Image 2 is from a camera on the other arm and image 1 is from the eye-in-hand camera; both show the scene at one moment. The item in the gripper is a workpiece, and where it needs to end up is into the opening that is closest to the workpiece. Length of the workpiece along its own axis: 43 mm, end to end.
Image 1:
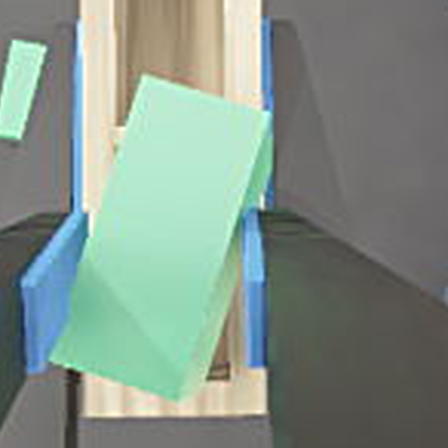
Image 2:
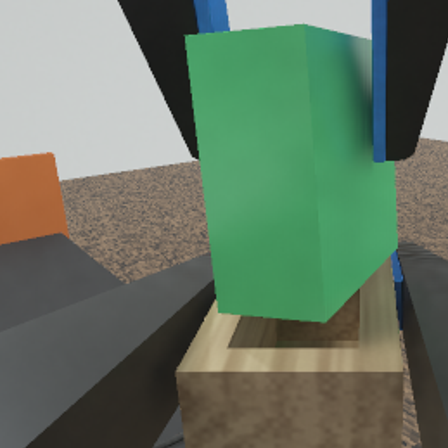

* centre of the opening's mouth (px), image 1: [171, 262]
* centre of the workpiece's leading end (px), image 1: [187, 262]
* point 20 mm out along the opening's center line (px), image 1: [165, 263]
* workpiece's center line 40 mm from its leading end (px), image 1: [162, 237]
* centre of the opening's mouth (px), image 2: [306, 287]
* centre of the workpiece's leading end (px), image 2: [321, 275]
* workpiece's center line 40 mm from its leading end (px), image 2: [306, 59]
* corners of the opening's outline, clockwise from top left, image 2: [271, 246], [360, 246], [358, 348], [226, 348]
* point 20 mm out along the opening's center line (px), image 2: [302, 188]
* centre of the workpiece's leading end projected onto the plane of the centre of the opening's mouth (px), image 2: [322, 287]
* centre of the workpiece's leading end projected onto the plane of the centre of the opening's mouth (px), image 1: [188, 262]
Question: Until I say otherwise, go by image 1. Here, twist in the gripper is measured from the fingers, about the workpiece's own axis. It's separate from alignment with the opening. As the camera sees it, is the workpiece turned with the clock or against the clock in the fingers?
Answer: with
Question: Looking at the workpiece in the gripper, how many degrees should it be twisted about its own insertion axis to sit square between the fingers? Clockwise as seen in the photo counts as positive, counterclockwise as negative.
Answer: -18°
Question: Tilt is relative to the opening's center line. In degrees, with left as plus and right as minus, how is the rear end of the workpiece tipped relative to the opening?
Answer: +3°
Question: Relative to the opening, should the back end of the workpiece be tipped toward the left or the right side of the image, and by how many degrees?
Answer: Toward the right side, 3 degrees
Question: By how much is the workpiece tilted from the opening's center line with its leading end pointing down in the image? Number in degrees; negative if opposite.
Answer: 6
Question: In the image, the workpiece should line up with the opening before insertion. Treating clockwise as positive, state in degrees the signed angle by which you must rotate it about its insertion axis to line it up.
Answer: -18°
